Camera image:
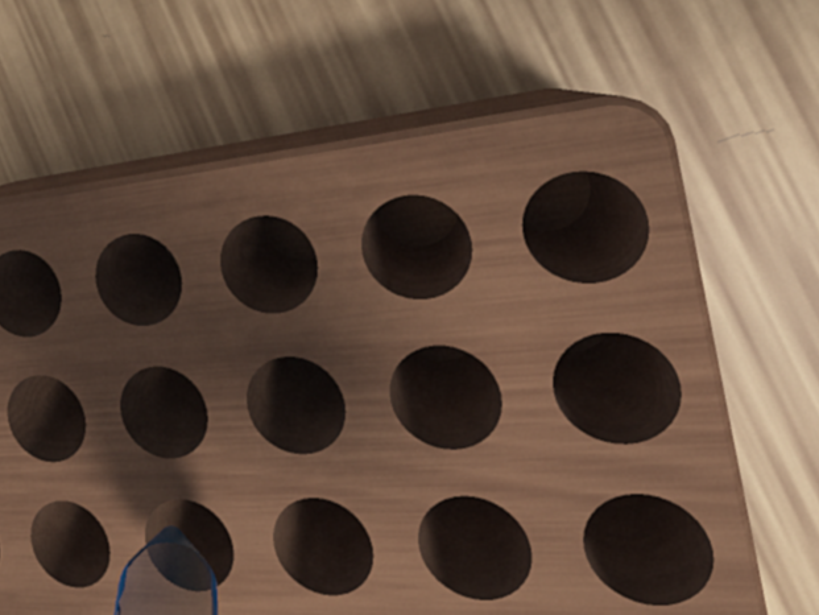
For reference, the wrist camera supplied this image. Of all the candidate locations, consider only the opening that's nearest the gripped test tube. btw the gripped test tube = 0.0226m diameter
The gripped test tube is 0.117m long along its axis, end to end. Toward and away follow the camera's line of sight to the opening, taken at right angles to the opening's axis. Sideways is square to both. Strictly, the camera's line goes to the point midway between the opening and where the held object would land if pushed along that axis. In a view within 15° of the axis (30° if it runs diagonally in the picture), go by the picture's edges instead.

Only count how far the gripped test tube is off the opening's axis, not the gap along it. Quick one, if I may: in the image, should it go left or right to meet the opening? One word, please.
right
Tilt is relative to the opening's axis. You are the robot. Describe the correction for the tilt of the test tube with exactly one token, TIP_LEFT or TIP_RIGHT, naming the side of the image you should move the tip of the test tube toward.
TIP_RIGHT
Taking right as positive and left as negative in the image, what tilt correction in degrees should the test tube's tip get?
14.5°
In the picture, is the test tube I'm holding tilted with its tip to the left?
Yes
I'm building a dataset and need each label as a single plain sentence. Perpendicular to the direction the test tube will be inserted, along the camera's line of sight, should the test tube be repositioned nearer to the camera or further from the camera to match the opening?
It should be repositioned further from the camera.
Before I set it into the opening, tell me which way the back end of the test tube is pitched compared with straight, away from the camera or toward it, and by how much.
Toward the camera by 9.7°
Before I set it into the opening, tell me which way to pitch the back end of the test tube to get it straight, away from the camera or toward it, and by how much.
Away from the camera by 9.7°
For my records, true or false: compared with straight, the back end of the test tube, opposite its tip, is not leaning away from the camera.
True
